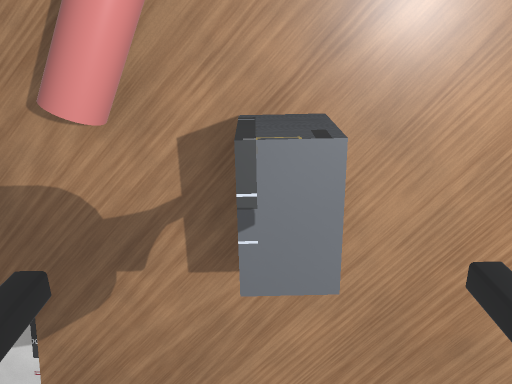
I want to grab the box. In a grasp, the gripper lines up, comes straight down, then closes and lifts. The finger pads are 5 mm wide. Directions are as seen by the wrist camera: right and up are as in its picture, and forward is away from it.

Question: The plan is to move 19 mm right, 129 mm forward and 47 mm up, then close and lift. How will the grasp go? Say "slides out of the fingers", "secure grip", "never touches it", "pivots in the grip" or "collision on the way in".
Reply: secure grip

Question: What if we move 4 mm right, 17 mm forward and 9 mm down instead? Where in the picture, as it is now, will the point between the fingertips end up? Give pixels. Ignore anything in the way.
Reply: [272, 297]
